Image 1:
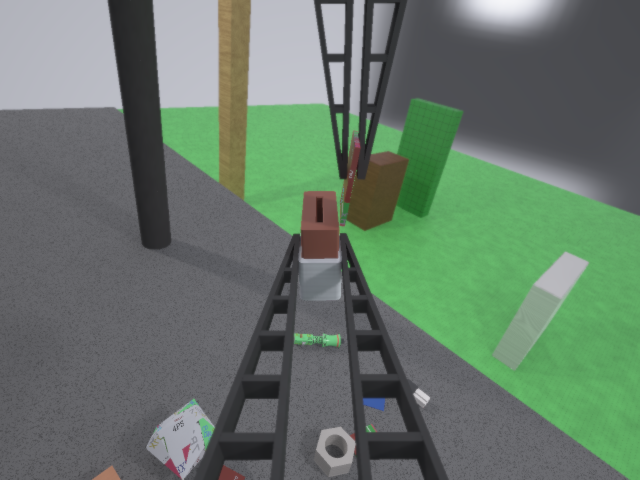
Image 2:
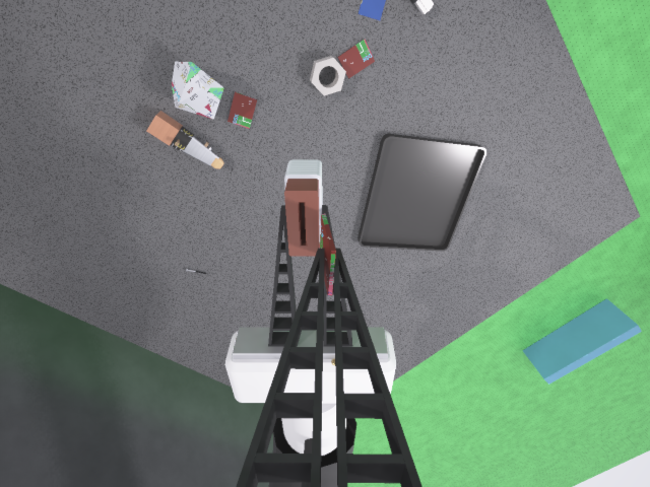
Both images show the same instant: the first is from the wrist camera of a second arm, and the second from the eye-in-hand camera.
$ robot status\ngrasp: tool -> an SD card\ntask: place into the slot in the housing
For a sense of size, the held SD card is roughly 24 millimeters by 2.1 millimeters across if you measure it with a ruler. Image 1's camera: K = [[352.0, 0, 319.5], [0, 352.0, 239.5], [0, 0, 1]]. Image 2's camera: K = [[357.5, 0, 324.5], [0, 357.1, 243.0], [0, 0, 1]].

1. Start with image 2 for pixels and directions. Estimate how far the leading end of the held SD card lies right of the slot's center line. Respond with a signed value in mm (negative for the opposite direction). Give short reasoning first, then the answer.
Leading end at [322, 234], slot at [302, 225]
Gap along the axis ≈ 0.5 mm
Pushed straight in, it lands at [322, 234]
Its miss has a component of 20.1 px right
Scale that way ≈ 2.02 px/mm
Offset = 20.1 / 2.02 = 10.0 mm
Answer: 10.0
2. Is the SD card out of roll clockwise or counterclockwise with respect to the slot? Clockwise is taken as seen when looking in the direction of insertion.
clockwise
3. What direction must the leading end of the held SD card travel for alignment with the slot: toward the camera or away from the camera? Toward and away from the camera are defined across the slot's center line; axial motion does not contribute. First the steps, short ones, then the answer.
Image 2: leading end at [322, 234], slot at [302, 225]
Image 1: leading end at [342, 213], slot at [319, 208]
Let g be the gap along the axis, d the offset away from image 2's camera, and s the offset to the right in image 2
s ≈ 9.9 mm
In image 2 it looks 3.7 mm out along the axis: 0.52 g + 0.85 d - 0.05 s = 3.7
In image 1 it looks -2.0 mm out along the axis: 0.89 g - 0.45 d - 0.04 s = -2.0
Solving: g = 0.5 mm, d = 4.6 mm
Answer: toward
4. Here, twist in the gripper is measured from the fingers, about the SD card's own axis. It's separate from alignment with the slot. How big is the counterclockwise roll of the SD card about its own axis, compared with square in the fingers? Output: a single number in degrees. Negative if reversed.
-3
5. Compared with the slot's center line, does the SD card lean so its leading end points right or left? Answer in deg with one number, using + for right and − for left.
-8
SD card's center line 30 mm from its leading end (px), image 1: [355, 143]
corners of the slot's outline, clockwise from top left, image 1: [317, 196], [322, 196], [323, 222], [316, 222]
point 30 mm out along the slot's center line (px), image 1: [319, 140]
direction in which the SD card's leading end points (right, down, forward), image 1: [-0.14, 0.85, 0.51]
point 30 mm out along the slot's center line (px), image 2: [298, 261]
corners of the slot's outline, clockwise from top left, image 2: [298, 203], [304, 203], [306, 245], [301, 245]
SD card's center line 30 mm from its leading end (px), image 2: [331, 271]
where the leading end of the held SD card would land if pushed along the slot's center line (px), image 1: [342, 214]
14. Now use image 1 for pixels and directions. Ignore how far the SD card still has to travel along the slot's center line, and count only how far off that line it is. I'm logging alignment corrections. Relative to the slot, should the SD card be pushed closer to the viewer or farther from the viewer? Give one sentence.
It should be pushed farther from the viewer.
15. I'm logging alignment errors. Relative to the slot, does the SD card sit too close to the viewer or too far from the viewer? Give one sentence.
It sits too close to the viewer.
